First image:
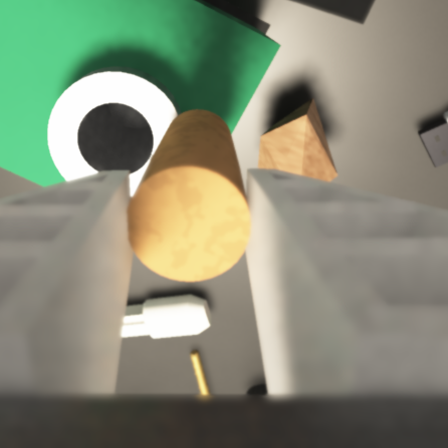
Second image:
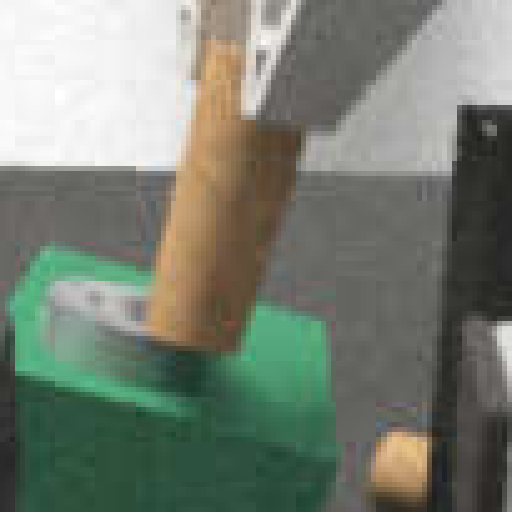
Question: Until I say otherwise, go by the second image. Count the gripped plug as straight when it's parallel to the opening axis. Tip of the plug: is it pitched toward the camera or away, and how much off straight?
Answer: Toward, 2°
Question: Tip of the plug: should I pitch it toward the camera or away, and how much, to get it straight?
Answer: Away, 2°
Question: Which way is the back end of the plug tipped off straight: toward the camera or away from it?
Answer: The back end is tipped away from the camera.
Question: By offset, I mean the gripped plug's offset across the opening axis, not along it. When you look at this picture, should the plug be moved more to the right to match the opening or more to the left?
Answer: left
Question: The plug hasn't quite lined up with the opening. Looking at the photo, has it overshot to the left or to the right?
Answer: It has overshot to the right.
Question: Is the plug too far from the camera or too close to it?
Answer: Too close to the camera, by 16.9 mm.
